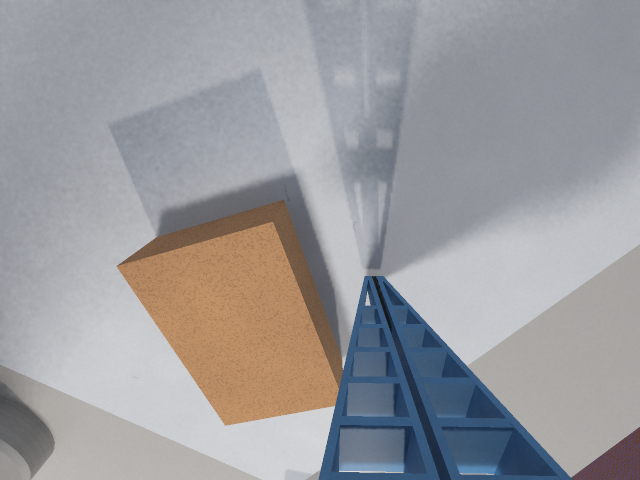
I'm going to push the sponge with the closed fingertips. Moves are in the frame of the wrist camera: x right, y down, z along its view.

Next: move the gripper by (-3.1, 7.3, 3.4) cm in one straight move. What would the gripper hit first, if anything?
The sponge

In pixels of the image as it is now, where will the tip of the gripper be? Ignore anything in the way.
(312, 393)

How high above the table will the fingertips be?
0.4 cm
